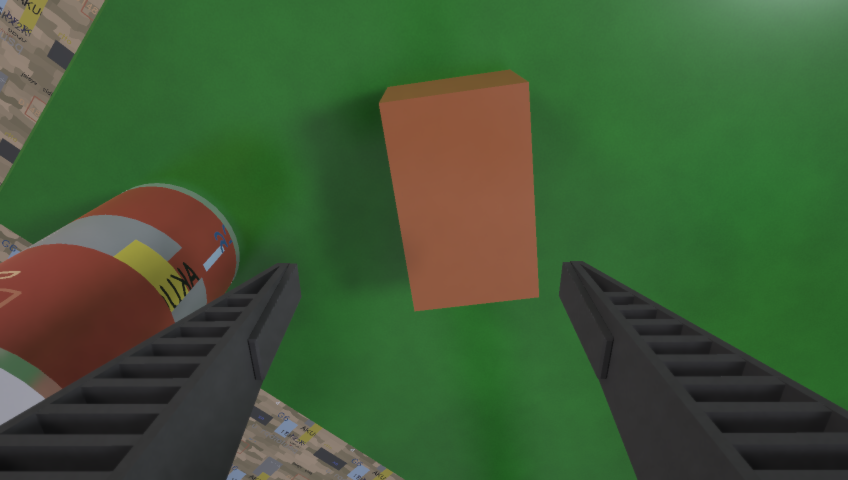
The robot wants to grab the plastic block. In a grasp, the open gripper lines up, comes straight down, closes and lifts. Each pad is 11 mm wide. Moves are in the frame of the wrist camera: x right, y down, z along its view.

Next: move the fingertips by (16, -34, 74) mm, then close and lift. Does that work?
Yes
